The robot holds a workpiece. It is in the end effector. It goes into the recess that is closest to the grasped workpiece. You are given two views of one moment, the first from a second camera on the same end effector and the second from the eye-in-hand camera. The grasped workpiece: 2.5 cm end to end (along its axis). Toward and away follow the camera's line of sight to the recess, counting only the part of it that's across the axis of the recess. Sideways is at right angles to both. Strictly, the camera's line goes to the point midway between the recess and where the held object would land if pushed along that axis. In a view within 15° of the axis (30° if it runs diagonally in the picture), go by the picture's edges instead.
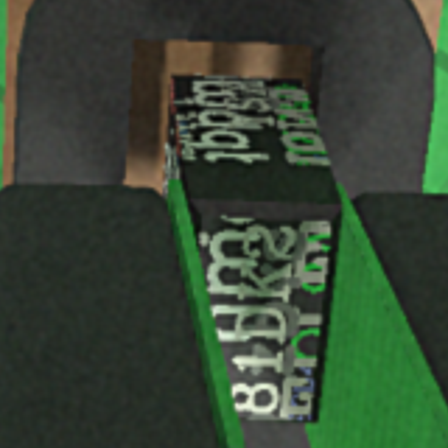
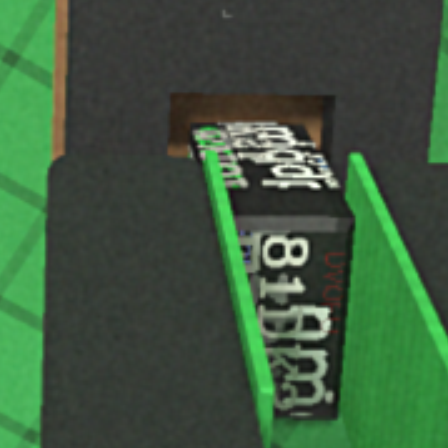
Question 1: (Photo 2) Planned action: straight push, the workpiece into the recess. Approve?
Yes. It's lined up and straight, so guide it straight in.
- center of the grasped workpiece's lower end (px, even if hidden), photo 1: (226, 170)
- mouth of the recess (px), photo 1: (218, 168)
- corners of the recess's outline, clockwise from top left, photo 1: (133, 39), (324, 46), (298, 290), (118, 284)
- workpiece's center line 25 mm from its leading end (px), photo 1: (256, 317)
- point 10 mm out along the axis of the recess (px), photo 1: (229, 222)
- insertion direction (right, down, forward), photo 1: [0.01, -0.38, 0.93]
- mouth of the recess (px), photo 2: (246, 208)
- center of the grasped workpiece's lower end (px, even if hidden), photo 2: (239, 208)
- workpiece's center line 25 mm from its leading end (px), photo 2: (282, 322)
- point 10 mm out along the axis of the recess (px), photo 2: (261, 248)
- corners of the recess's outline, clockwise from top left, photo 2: (170, 92), (336, 95), (318, 318), (159, 316)
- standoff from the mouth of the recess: 0 mm
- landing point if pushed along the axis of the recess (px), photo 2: (239, 207)
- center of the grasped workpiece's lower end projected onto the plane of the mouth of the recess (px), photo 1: (226, 169)
